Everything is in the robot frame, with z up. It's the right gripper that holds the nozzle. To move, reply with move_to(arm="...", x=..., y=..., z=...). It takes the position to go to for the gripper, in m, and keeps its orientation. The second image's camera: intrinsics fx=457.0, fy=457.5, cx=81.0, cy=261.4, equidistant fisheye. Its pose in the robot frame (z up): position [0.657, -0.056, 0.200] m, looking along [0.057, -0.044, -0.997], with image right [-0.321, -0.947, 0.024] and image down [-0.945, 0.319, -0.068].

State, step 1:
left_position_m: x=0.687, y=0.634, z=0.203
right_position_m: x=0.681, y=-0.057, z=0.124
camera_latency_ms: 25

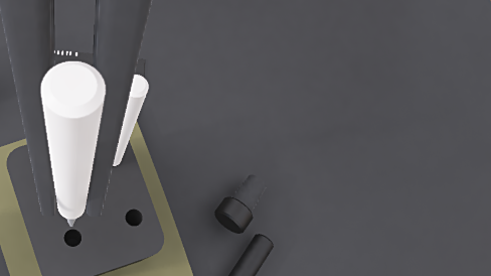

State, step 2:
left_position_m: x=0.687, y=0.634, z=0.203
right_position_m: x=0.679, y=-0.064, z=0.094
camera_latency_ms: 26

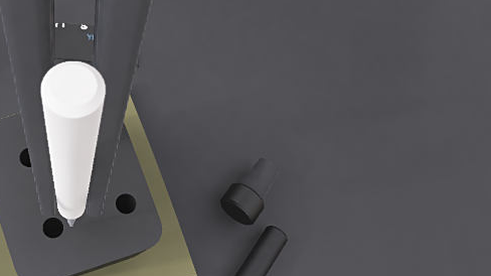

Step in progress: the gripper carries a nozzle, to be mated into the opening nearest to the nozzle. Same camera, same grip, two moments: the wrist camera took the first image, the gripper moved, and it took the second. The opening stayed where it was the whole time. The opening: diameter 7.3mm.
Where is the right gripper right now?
x=0.679, y=-0.064, z=0.094
